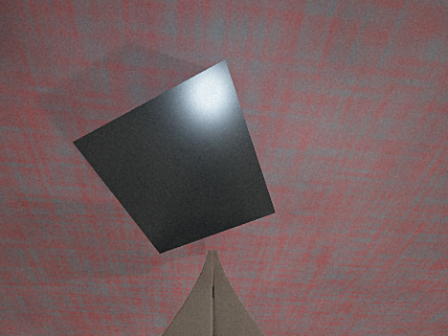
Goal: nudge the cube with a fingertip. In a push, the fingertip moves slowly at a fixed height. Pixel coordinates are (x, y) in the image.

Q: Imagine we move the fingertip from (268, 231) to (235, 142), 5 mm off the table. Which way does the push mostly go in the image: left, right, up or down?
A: up

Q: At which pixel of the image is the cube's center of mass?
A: (190, 158)

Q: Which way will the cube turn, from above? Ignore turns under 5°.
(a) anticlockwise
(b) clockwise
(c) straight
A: a
